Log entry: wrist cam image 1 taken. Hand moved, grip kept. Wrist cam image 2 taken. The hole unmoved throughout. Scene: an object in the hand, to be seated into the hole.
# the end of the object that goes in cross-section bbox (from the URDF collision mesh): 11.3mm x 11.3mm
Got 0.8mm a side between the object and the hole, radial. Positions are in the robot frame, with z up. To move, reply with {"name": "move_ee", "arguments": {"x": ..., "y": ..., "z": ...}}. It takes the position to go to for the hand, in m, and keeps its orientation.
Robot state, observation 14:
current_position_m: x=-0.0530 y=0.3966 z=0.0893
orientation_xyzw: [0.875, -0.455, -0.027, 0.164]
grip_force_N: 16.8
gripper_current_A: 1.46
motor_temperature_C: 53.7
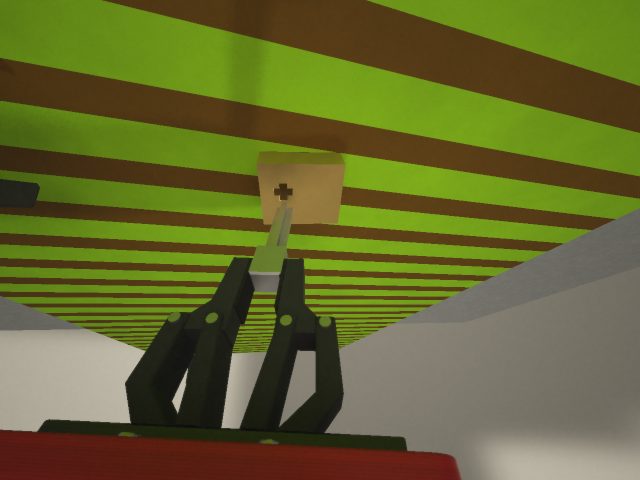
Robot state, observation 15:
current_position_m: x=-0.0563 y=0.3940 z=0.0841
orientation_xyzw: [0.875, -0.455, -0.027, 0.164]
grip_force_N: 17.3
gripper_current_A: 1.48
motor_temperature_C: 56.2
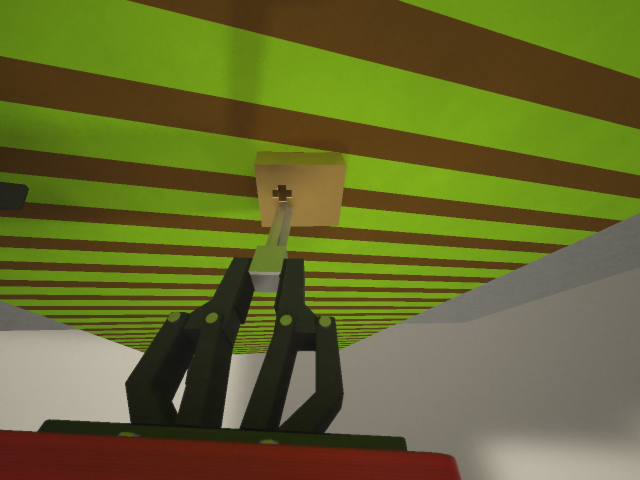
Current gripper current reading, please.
1.48 A

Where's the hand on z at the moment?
0.0841

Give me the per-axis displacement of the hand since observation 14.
x=-0.0033 y=-0.0026 z=-0.0052
